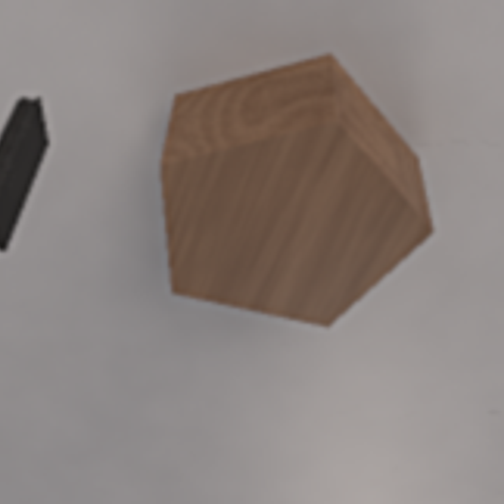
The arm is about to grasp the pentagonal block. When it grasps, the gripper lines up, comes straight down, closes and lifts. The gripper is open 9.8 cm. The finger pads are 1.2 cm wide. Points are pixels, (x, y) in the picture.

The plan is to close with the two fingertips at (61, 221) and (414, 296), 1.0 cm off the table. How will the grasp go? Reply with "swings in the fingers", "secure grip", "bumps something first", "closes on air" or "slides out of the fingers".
secure grip
